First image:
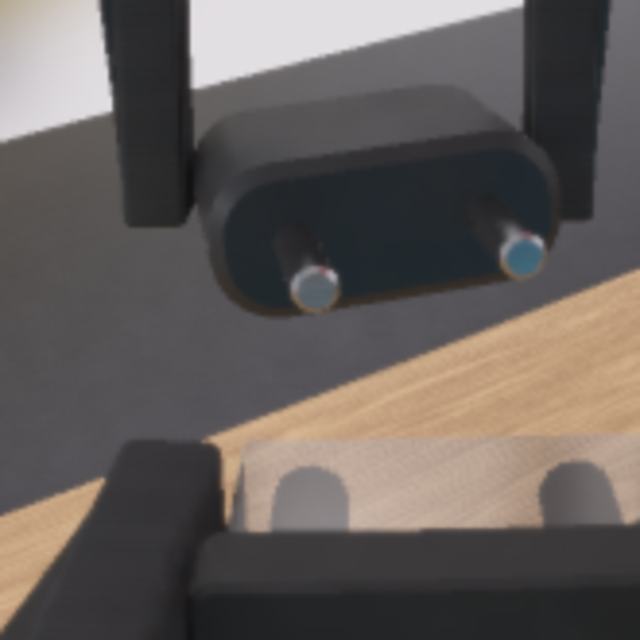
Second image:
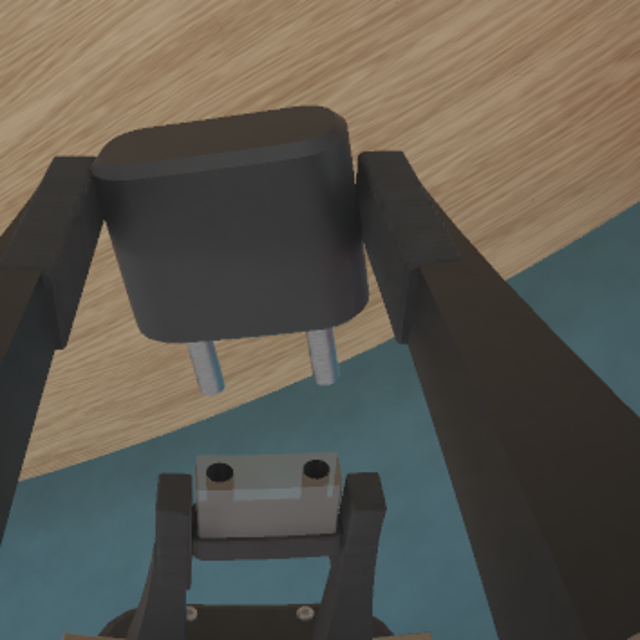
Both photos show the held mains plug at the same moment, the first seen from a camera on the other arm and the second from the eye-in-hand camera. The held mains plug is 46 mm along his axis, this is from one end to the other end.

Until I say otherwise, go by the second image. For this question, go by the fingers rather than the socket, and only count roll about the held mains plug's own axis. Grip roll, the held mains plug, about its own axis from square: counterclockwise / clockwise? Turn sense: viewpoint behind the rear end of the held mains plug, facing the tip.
Clockwise
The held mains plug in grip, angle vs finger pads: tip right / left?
Right
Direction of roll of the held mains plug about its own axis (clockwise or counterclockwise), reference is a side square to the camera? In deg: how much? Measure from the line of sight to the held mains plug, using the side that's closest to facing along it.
11° clockwise
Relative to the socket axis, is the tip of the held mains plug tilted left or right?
Right
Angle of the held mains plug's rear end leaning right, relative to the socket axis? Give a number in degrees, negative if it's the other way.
-10
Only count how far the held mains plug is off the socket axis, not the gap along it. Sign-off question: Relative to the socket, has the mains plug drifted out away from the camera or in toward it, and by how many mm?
In toward the camera, 7.1 mm
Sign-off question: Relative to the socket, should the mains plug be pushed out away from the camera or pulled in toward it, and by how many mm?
Out away from the camera, 7.1 mm
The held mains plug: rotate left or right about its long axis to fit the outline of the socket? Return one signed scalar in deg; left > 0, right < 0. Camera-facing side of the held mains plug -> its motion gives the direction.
-6
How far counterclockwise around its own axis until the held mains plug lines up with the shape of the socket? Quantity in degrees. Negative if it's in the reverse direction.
6
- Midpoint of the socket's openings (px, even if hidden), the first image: [443, 497]
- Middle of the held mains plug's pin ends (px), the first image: [421, 274]
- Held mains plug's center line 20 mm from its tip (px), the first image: [382, 217]
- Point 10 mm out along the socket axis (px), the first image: [438, 441]
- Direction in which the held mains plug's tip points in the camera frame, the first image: [0.22, 0.26, -0.94]
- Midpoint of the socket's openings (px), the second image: [268, 471]
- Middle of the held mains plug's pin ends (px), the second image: [269, 384]
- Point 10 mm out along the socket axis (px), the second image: [269, 438]
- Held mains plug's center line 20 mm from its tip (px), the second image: [248, 289]
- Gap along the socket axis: 30.9 mm
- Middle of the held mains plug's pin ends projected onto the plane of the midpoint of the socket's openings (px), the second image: [266, 498]
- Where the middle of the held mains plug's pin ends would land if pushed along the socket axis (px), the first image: [433, 406]
